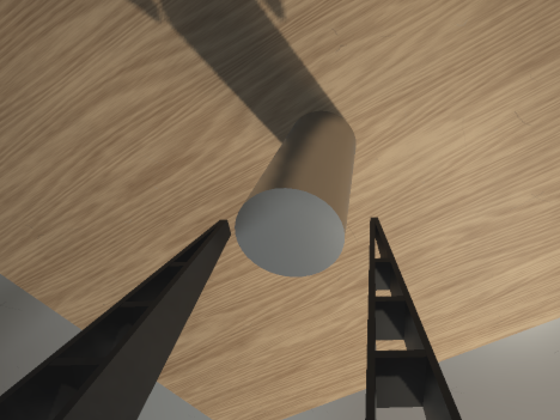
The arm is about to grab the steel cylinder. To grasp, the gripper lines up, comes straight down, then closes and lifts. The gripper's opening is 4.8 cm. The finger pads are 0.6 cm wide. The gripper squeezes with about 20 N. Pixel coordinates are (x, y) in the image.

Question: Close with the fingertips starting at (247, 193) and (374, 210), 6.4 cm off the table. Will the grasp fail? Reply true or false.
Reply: false
